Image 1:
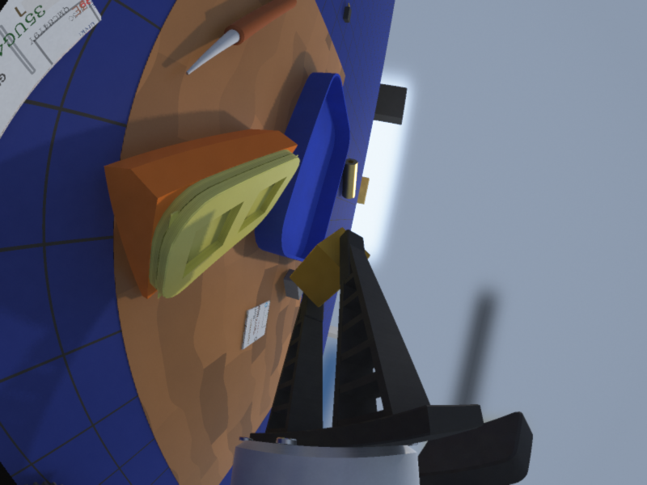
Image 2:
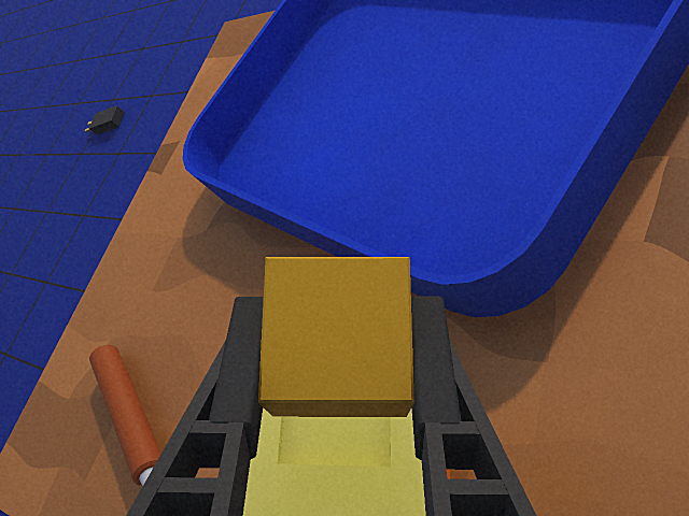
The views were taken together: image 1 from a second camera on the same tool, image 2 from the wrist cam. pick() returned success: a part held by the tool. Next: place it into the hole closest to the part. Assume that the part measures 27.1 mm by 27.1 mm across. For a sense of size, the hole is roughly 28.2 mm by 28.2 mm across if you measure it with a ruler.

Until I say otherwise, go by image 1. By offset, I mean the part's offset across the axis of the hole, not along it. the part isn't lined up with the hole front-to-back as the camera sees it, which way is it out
back, away from the camera

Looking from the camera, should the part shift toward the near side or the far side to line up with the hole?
Near side

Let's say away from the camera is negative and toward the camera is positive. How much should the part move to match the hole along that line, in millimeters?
+1.2 mm

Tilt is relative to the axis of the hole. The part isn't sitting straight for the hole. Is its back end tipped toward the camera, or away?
Toward

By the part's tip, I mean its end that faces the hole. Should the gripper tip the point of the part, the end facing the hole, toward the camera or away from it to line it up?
Toward the camera

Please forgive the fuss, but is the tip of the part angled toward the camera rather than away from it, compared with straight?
No

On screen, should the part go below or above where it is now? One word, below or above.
above

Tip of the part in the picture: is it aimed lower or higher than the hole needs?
higher

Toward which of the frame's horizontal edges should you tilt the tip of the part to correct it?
Toward the bottom edge

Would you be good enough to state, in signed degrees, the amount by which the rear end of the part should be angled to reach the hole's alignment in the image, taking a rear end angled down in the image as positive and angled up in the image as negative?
-7°
